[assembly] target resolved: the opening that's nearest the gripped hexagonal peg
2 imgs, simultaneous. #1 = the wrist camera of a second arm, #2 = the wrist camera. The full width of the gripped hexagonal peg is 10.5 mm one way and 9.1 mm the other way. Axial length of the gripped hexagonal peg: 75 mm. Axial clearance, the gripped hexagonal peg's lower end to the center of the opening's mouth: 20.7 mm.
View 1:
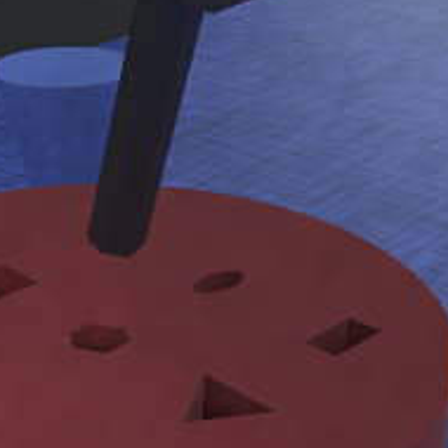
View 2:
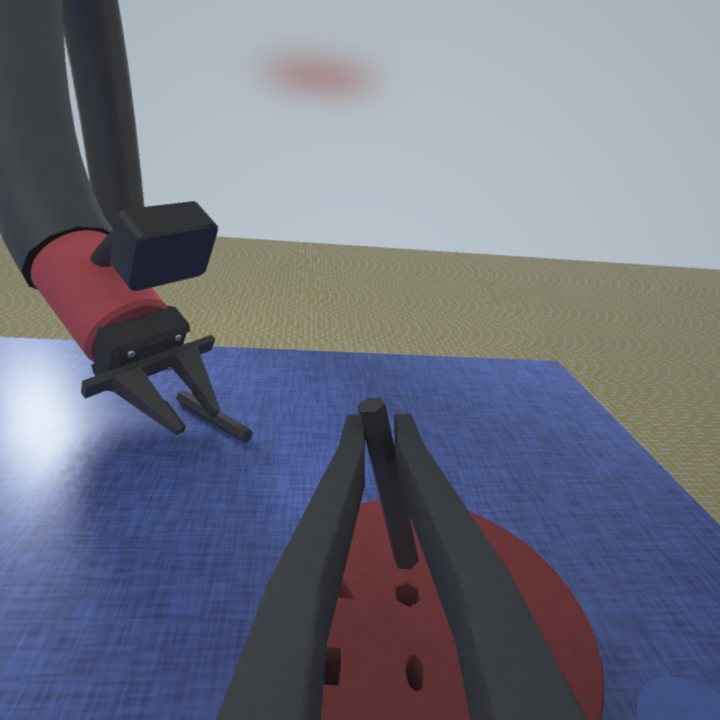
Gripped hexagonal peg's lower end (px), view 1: (115, 240)
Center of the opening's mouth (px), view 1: (98, 335)
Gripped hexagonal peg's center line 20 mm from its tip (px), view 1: (137, 147)
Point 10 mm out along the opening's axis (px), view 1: (98, 288)
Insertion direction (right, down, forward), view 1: [0.04, 0.88, 0.47]
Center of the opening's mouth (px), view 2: (408, 593)
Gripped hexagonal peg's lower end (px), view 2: (406, 560)
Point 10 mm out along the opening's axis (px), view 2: (411, 577)
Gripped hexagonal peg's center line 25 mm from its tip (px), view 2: (395, 513)
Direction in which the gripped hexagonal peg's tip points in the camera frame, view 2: [0.21, 0.90, 0.38]
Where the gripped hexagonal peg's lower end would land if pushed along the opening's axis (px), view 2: (400, 595)
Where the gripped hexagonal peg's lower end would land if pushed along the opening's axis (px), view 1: (115, 340)

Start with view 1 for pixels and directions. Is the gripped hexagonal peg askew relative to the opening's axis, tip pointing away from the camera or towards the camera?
Away

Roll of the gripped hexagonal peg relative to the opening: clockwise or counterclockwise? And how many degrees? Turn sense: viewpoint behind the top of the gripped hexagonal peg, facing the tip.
16° counterclockwise

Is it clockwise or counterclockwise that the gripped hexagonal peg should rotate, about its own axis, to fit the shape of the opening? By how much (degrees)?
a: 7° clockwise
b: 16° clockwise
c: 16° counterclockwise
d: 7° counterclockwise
b

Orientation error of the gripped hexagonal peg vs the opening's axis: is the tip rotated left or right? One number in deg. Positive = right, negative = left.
-10

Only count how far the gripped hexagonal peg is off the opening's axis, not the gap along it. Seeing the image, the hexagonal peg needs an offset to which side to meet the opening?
The left

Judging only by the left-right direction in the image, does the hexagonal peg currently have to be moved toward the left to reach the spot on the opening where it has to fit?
Yes

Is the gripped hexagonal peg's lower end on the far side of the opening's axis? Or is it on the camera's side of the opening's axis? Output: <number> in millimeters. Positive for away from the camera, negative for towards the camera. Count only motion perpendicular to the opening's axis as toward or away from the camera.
-2

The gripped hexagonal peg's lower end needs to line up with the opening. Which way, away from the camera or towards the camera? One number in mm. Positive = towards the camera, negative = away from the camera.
-2
